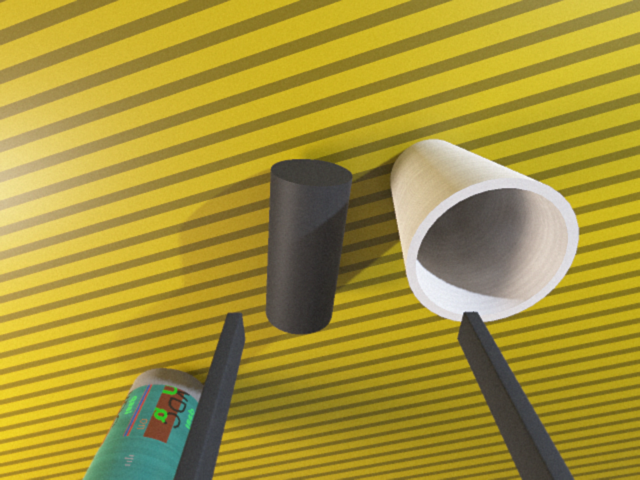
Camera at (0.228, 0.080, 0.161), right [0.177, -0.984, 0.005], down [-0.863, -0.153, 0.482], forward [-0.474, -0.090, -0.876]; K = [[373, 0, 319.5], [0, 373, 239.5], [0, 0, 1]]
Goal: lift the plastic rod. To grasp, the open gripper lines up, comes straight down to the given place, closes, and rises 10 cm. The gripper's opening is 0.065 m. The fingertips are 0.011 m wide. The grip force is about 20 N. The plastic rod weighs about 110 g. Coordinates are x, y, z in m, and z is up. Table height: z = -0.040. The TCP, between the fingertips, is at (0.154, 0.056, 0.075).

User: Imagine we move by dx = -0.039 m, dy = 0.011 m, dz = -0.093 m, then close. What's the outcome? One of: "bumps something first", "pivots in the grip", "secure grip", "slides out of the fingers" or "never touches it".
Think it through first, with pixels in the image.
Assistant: Open fingertips: (247, 262) and (361, 262)
Their height above the table: 0.022 m
Way in: clear.
The fingers overlap it by 0.019 m from their tips.
Width at the pads: 0.041 m
Once gripped, the pads press on it about 5° from head-on.
Weight: about 110 g
Center of mass: (304, 248), 0.008 m horizontally from the middle of where it's gripped
The pads can hold that.
Answer: secure grip

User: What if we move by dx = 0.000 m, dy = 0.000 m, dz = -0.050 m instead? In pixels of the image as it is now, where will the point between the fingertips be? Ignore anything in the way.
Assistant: (342, 243)

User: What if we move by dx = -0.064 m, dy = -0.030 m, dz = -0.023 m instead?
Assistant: (383, 406)
